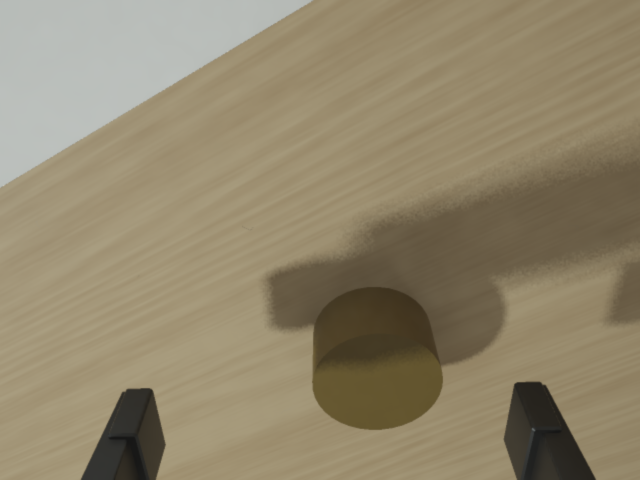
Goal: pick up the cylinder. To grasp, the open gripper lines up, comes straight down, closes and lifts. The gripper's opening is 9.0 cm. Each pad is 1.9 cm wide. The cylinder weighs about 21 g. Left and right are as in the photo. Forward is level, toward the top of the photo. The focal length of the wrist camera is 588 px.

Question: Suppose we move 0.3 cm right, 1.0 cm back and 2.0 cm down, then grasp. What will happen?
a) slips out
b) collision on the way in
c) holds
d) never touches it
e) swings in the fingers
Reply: c

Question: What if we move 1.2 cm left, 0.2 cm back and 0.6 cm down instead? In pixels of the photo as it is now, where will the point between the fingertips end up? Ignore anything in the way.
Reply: (288, 404)
